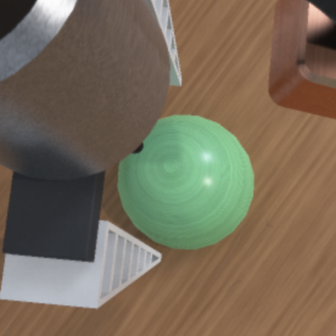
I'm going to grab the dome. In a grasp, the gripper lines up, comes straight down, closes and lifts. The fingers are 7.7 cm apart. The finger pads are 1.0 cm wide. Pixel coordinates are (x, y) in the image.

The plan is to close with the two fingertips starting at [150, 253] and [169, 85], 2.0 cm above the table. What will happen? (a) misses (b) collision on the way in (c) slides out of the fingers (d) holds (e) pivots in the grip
c
